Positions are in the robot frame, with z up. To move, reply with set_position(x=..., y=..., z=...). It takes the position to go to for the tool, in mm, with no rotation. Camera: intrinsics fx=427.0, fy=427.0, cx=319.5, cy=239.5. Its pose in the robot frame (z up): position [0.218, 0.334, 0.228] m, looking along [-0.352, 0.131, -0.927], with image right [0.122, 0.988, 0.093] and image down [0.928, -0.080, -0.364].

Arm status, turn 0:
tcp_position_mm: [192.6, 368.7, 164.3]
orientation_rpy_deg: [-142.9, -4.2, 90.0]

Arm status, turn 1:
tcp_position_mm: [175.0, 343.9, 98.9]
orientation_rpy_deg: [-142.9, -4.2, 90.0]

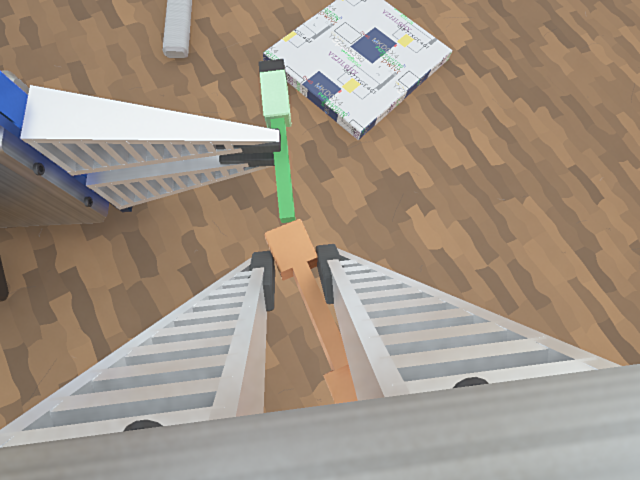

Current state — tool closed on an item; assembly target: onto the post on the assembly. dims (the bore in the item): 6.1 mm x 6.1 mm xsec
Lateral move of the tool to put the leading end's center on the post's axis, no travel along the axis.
set_position(x=172.6, y=347.9, z=64.5)

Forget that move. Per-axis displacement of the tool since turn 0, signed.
[-17.6, -24.8, -65.4]
